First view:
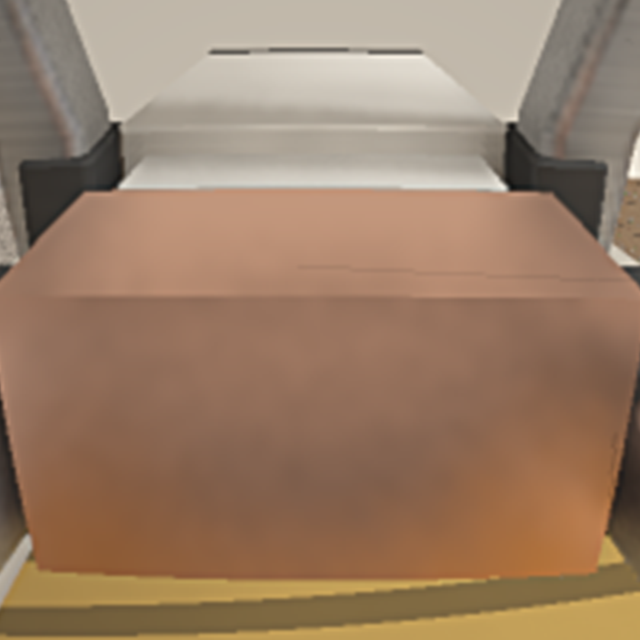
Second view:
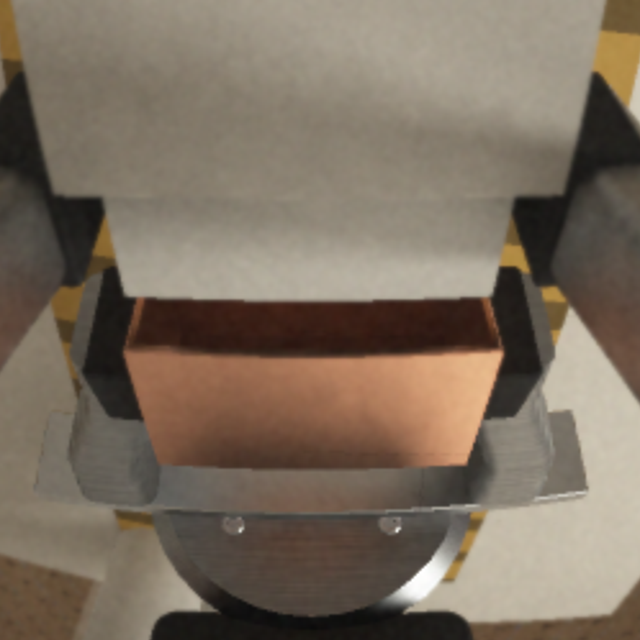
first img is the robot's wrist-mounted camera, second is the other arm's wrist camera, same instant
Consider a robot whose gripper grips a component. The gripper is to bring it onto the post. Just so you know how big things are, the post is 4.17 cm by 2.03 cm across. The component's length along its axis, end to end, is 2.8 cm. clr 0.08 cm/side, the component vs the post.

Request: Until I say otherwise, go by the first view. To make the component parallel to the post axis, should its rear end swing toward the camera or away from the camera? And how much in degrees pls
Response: 0 degrees
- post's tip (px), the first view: (312, 277)
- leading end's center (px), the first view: (317, 305)
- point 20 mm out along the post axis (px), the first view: (310, 358)
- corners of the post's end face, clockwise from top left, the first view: (116, 189), (508, 190), (493, 361), (131, 360)
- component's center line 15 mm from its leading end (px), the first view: (317, 373)
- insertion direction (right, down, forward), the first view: [0.00, -0.40, 0.92]
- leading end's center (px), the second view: (313, 285)
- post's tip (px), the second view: (308, 241)
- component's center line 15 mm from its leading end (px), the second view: (312, 356)
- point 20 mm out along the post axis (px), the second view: (308, 344)
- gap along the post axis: 7.7 mm
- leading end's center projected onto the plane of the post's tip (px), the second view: (313, 241)
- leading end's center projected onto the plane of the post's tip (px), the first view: (318, 277)
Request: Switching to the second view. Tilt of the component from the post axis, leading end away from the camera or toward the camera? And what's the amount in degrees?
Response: 0 degrees
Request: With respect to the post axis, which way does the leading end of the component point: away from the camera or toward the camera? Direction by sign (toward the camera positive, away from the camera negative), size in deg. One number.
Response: 0
